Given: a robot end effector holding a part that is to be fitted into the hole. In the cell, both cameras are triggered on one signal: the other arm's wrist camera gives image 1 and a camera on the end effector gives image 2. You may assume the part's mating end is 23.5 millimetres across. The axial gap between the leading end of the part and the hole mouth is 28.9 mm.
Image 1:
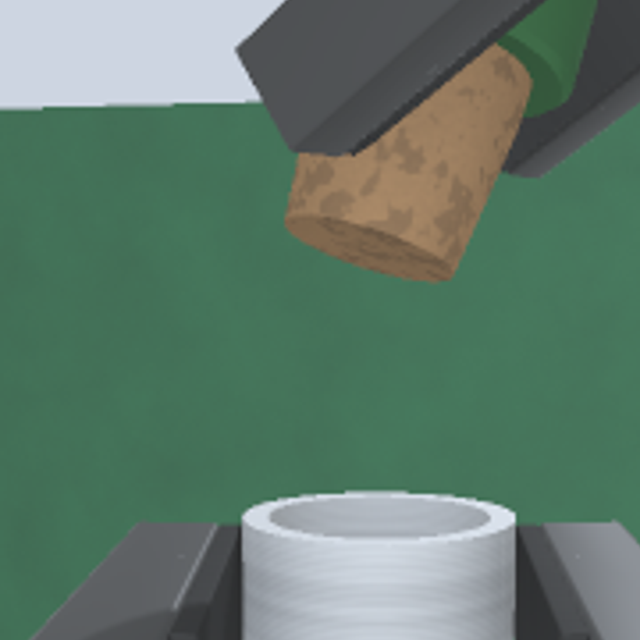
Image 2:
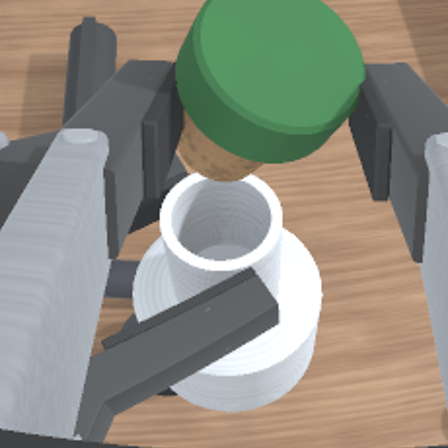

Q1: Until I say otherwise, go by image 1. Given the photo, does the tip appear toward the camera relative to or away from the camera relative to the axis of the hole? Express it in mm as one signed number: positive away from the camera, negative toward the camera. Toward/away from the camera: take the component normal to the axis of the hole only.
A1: 2

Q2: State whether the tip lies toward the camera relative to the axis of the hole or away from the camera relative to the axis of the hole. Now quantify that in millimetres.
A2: Away, 2 mm
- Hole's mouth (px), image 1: (379, 516)

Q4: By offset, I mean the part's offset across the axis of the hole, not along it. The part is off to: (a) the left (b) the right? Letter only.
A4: a

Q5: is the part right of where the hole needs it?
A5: no

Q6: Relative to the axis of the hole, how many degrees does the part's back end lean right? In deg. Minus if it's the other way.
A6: 17.2

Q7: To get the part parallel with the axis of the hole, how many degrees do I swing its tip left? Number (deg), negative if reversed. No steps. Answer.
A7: -17.2

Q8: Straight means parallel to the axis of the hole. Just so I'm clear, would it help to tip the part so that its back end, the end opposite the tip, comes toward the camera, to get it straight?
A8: Yes

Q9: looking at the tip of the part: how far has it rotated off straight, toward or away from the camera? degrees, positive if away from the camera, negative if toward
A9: -13.8°
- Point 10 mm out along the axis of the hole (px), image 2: (219, 195)
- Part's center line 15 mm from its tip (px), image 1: (409, 124)
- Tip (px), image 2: (219, 141)
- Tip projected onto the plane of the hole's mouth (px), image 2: (224, 210)
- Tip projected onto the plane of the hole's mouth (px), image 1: (367, 513)
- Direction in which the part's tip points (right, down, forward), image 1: [-0.30, 0.92, -0.27]
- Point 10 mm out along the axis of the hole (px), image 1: (379, 425)
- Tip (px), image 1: (368, 249)
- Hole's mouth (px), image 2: (221, 217)
